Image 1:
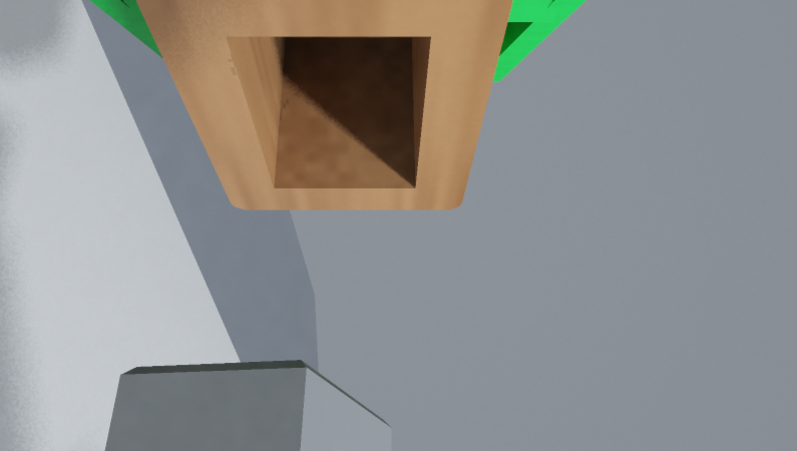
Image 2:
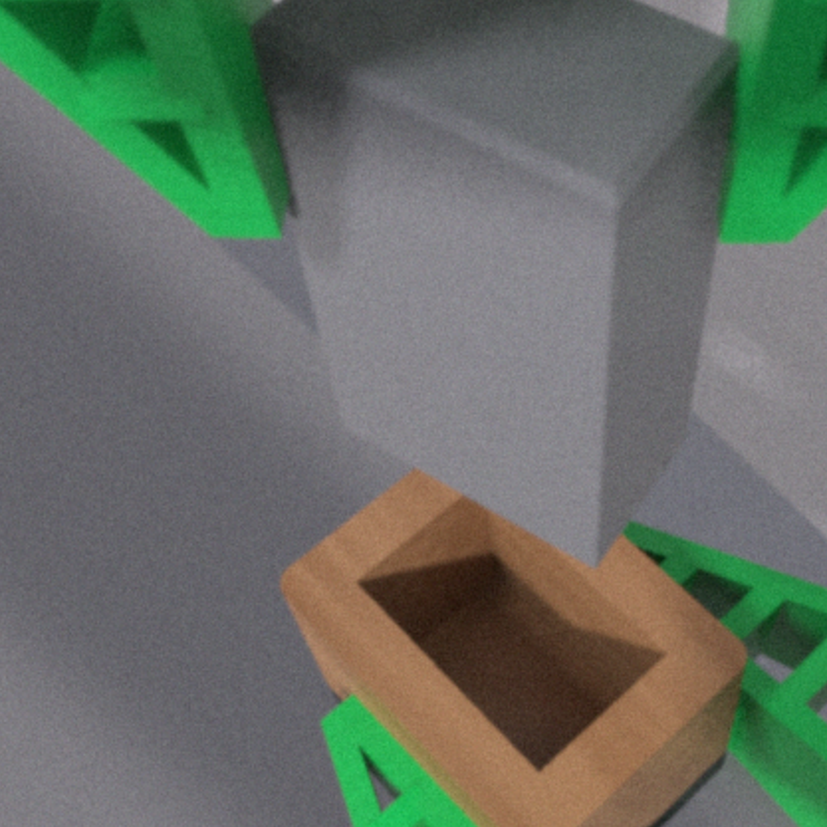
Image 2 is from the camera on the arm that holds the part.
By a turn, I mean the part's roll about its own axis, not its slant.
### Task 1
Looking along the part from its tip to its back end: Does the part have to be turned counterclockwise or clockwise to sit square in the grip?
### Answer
clockwise
